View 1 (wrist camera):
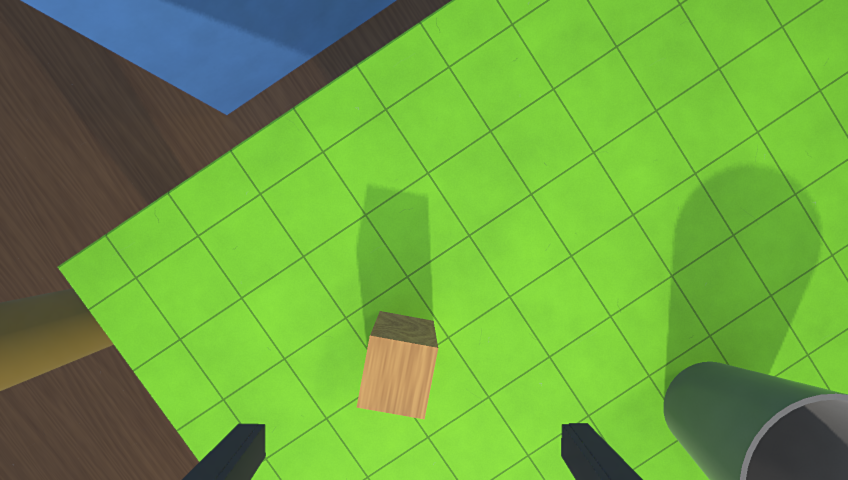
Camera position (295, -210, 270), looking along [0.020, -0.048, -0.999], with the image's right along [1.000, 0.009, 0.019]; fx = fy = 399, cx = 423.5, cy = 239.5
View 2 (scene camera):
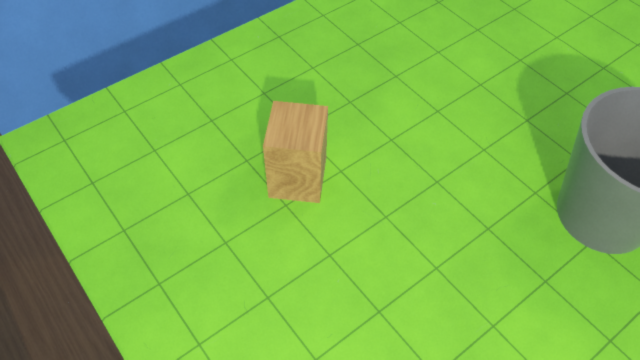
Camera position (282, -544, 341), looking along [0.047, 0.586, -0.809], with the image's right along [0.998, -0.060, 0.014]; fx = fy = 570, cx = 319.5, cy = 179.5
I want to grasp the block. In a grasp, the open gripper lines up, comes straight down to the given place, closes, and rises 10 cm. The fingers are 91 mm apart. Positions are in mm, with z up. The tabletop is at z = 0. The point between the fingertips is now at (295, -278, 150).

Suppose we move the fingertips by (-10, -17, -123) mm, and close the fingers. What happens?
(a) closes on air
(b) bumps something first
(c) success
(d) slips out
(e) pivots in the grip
c

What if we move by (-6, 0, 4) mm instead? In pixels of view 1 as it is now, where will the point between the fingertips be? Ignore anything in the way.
(393, 446)
